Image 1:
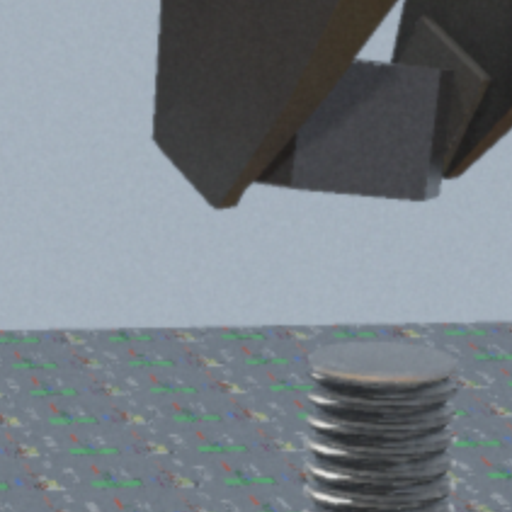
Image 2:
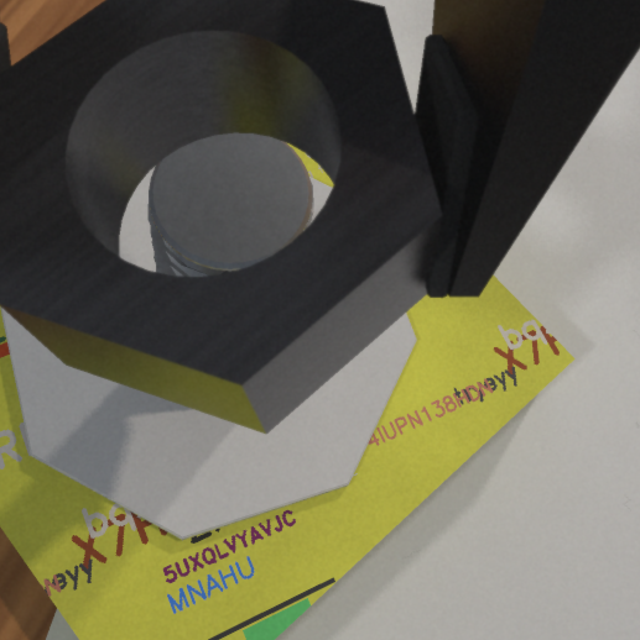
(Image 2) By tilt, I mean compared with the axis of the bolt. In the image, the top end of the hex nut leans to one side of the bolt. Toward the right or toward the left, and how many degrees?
Toward the left, 8°

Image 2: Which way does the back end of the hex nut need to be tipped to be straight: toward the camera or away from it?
The back end needs to be tipped away from the camera.

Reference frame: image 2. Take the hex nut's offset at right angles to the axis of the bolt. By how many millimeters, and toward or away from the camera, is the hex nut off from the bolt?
17.6 mm toward the camera.
